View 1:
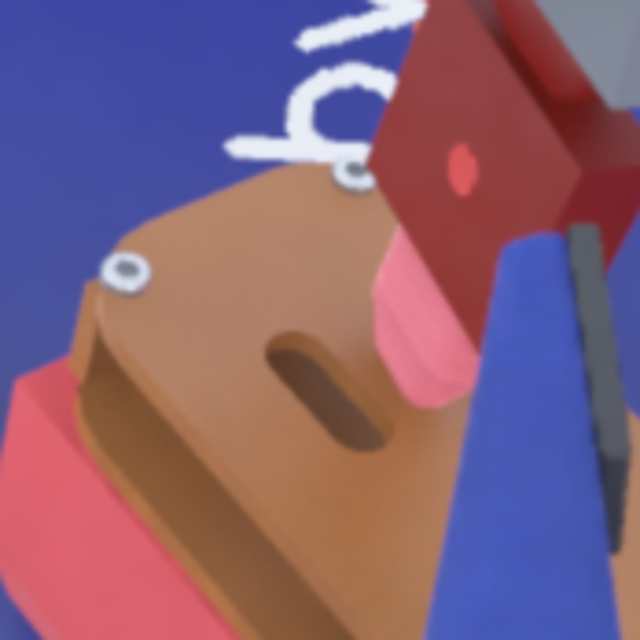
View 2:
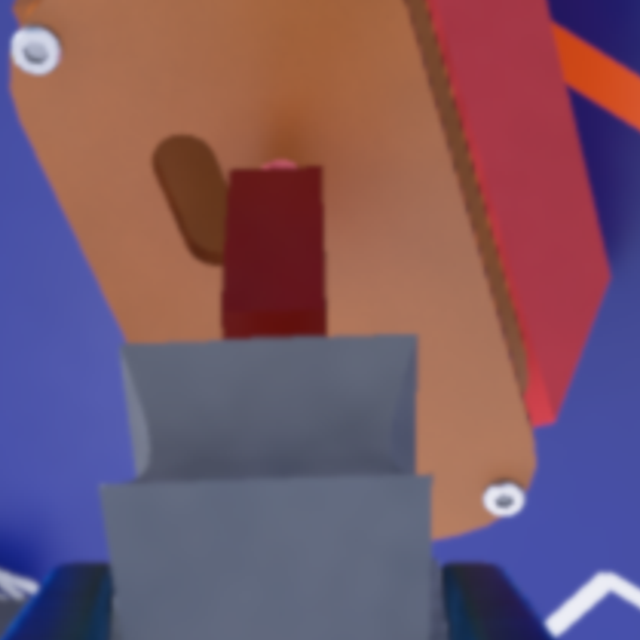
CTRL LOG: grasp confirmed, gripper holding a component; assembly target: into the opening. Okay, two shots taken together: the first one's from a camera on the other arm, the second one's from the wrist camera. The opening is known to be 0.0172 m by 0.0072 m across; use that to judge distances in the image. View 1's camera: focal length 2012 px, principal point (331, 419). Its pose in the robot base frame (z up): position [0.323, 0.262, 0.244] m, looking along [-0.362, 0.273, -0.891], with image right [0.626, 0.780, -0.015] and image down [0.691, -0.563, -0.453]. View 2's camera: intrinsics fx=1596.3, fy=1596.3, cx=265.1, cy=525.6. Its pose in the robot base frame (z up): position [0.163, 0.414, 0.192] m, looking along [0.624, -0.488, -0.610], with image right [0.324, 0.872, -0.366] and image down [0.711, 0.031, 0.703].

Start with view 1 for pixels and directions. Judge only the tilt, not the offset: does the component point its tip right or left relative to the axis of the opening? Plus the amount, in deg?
Left, 1°
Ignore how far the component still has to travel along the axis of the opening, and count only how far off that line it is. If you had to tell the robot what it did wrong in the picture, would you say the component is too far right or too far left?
I'd say it's too far right.
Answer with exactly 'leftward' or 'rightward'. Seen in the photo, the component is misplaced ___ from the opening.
rightward
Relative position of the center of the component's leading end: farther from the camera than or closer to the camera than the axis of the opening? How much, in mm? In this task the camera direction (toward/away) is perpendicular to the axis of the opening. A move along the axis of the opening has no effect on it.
Farther, 6.1 mm
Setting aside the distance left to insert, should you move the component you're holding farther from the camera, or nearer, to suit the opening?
Nearer
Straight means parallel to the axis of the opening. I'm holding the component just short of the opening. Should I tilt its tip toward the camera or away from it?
Away from the camera.
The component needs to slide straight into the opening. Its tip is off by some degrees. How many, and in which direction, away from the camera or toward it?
3 degrees, toward the camera.
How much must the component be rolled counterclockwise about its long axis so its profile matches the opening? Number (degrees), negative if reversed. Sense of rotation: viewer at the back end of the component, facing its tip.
16
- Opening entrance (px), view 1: (328, 390)
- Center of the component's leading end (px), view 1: (409, 369)
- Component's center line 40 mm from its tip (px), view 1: (543, 77)
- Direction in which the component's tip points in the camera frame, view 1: [-0.27, 0.64, 0.72]
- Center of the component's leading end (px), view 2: (282, 205)
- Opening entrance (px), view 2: (200, 202)
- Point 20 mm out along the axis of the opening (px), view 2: (181, 305)
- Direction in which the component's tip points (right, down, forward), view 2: [0.01, -0.65, 0.76]
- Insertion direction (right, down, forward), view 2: [0.07, -0.68, 0.73]
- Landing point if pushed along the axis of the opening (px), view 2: (283, 201)
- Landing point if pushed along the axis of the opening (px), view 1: (406, 374)
